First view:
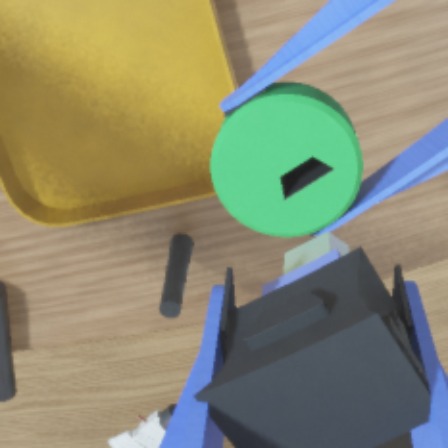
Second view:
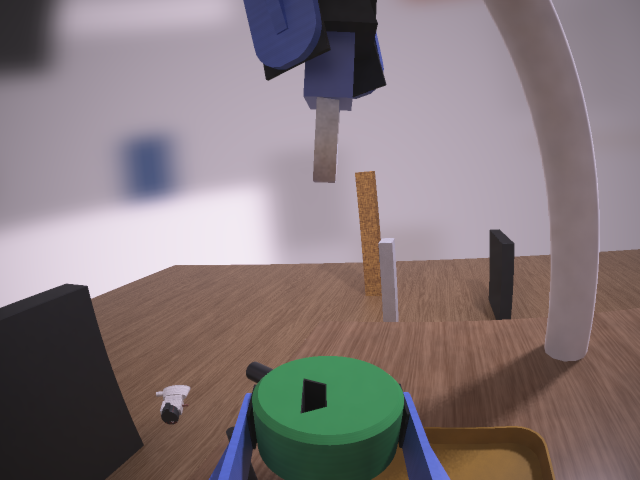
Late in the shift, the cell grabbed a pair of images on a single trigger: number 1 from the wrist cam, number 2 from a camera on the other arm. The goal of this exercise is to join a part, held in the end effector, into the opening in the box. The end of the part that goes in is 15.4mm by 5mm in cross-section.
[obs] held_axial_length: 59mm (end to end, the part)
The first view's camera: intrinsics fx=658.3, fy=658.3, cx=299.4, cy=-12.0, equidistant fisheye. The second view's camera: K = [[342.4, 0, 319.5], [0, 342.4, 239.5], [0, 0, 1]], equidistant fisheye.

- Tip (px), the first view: [311, 250]
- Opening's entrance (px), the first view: [302, 175]
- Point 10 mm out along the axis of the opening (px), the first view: [303, 186]
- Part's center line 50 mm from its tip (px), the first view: [318, 374]
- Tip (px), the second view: [325, 181]
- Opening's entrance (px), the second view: [314, 394]
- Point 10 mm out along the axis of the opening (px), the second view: [314, 367]
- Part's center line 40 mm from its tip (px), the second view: [332, 30]
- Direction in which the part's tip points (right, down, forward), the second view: [-0.05, 0.98, 0.19]
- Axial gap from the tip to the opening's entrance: 63.4 mm
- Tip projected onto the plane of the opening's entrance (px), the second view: [324, 401]
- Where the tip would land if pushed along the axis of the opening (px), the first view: [306, 162]
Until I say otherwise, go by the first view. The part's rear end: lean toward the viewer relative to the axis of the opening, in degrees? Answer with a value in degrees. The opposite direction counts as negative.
+3
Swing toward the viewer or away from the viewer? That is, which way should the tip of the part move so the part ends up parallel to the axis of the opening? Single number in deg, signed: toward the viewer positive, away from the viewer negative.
+3
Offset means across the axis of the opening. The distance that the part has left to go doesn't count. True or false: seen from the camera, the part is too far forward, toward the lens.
True
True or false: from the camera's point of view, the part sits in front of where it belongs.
True
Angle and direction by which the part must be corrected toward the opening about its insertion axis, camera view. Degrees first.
4° counterclockwise
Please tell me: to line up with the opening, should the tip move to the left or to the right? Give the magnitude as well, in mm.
Left, 1.3 mm
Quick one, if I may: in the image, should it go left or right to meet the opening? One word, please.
left
